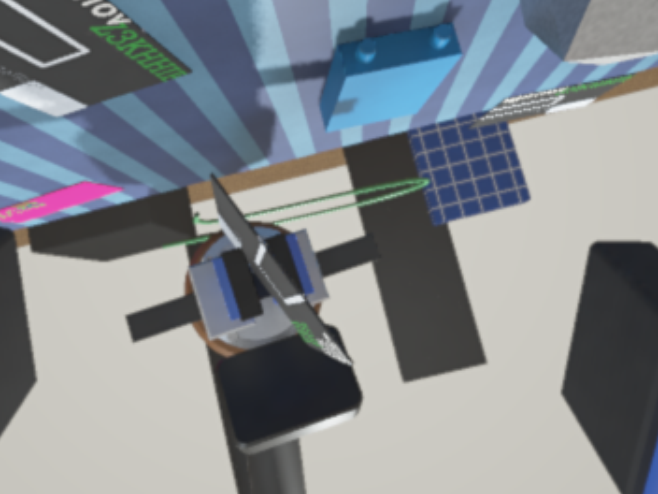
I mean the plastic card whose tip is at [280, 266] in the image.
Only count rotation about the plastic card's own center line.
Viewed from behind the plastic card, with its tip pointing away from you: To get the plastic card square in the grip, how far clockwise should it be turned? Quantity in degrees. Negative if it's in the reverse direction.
-19
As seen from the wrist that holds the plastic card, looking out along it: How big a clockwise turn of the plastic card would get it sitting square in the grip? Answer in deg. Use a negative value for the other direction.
-19
